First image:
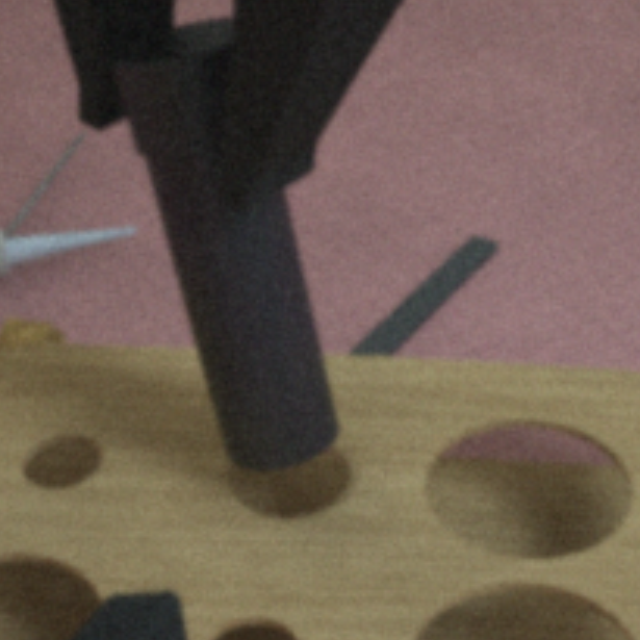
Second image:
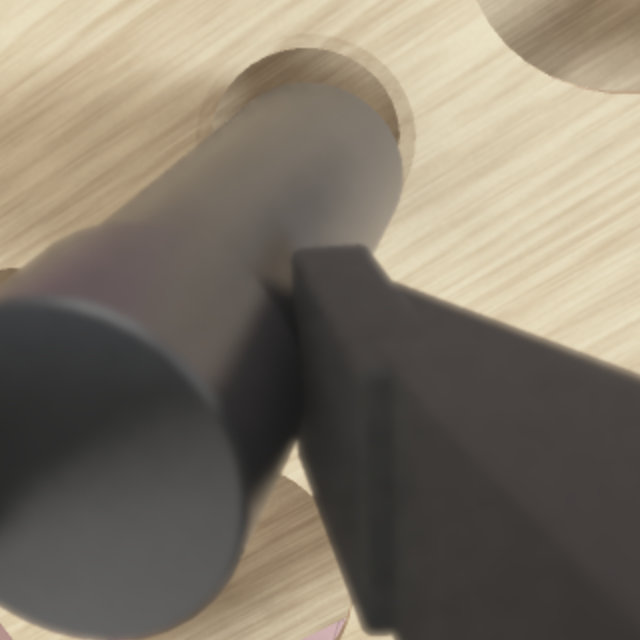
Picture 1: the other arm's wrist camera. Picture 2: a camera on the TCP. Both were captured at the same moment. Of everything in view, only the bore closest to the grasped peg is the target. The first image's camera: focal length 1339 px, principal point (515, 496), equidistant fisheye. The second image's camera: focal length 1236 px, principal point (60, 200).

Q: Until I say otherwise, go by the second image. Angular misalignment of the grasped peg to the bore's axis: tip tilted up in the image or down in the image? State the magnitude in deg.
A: 1° up
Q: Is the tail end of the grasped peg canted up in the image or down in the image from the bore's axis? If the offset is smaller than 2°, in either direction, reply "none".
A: none
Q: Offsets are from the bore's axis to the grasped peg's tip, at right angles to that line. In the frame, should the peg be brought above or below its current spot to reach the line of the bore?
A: Above
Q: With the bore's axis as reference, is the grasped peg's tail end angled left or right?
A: left
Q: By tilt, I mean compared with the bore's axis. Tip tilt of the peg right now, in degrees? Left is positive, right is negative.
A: -13°
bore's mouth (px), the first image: (289, 472)
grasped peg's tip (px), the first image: (282, 437)
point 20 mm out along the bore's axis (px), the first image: (284, 396)
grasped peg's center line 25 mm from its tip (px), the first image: (254, 329)
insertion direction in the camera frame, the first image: [-0.05, 0.74, 0.67]
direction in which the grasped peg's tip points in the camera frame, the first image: [0.13, 0.81, 0.57]
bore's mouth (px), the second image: (304, 141)
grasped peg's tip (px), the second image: (308, 173)
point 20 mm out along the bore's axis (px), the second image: (306, 178)
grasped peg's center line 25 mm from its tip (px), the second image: (262, 229)
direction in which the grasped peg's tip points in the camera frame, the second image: [0.38, -0.27, 0.88]
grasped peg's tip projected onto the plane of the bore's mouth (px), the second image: (307, 153)
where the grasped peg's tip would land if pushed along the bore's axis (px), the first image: (285, 477)
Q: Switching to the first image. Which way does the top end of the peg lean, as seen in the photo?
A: Left
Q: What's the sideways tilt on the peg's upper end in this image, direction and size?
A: Left, 9°
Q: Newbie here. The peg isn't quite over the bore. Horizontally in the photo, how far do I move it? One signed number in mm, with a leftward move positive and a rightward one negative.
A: -0.9 mm
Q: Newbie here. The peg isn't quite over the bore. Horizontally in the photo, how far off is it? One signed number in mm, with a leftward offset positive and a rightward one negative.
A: +0.9 mm
